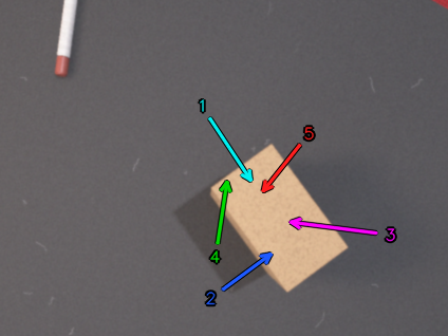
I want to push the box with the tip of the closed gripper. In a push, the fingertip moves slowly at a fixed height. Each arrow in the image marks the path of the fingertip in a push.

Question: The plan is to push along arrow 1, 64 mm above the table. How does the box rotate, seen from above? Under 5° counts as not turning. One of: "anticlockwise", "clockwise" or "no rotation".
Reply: no rotation
